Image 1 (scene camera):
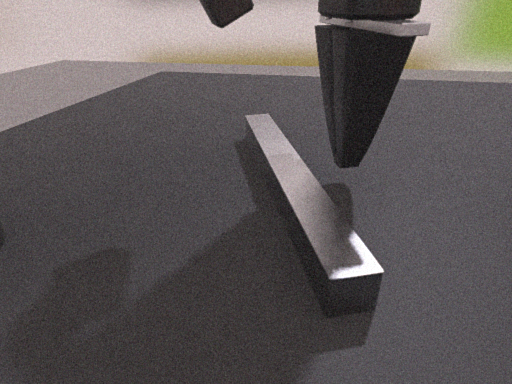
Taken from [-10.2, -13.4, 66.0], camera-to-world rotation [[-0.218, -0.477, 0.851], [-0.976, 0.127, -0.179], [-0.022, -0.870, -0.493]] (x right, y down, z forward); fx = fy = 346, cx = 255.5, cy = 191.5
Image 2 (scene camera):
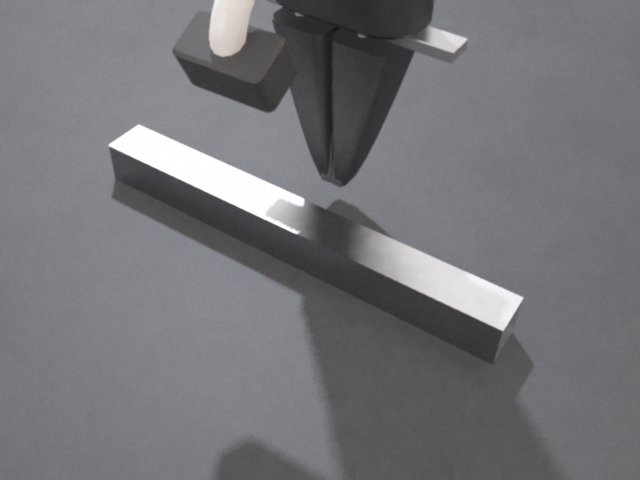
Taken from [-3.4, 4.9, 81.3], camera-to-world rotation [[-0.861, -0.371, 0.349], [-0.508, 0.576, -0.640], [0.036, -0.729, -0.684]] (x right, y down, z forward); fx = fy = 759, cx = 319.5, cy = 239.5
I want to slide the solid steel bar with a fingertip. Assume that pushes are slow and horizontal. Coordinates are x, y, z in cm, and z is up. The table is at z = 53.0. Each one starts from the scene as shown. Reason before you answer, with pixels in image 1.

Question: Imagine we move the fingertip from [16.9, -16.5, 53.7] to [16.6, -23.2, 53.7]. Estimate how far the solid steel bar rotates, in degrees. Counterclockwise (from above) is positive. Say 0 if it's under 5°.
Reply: Center of mass: [285, 177]
Path: [226, 161] to [301, 153]
Looking along the push, its line passes 5.0 cm left of the center of mass.
Pushing on the left turns it clockwise.
Answer: -23

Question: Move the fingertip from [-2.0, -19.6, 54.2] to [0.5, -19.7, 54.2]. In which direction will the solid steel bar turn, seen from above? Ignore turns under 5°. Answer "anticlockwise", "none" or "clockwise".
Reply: Center of mass: [285, 177]
Path: [369, 331] to [344, 286]
Looking along the push, its line passes 0.2 cm left of the center of mass.
That leaves almost no lever to turn it.
Answer: none

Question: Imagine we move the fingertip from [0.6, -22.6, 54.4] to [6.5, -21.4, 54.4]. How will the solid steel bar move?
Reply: Center of mass: [285, 177]
Path: [400, 271] to [328, 210]
Looking along the push, its line passes 0.1 cm right of the center of mass.
That leaves almost no lever to turn it.
Answer: It slides along with almost no turn.

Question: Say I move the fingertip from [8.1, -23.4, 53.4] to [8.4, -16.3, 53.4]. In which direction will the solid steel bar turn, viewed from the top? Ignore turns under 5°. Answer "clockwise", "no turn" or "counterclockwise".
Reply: Center of mass: [285, 177]
Path: [344, 205] to [242, 217]
Looking along the push, its line passes 3.5 cm left of the center of mass.
Pushing on the left turns it clockwise.
Answer: clockwise

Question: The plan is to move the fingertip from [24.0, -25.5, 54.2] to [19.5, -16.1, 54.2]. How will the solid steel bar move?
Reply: Center of mass: [285, 177]
Path: [298, 121] to [217, 145]
Looking along the push, its line passes 8.8 cm right of the center of mass.
Pushing on the right turns it counterclockwise.
Answer: It slides, and turns counterclockwise by about 25° (seen from above).
